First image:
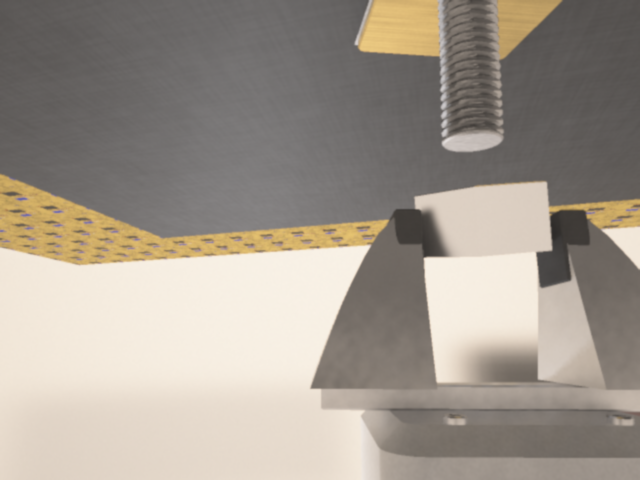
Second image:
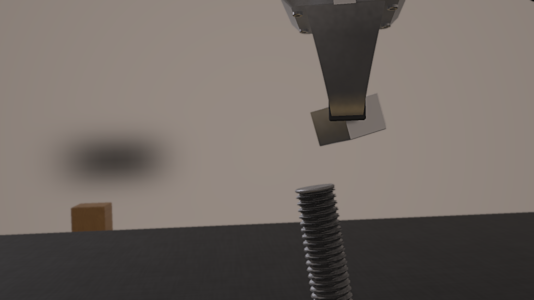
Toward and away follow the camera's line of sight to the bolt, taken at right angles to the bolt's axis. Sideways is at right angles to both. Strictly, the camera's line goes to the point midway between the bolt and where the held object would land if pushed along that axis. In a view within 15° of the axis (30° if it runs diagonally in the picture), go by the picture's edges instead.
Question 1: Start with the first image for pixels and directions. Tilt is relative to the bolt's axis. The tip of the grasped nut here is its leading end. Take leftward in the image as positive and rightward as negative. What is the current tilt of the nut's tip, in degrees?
2°

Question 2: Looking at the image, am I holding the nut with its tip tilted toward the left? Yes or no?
Yes

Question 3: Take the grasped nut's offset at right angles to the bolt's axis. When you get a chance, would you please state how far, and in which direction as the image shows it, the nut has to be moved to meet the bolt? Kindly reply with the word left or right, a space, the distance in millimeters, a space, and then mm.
left 1 mm

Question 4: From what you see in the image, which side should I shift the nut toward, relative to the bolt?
The left

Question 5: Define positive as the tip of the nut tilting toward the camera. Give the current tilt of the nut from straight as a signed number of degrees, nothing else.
8

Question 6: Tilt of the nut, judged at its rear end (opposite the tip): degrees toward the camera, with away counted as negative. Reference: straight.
-8°

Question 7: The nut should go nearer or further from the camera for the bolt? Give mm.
Further, 23 mm.
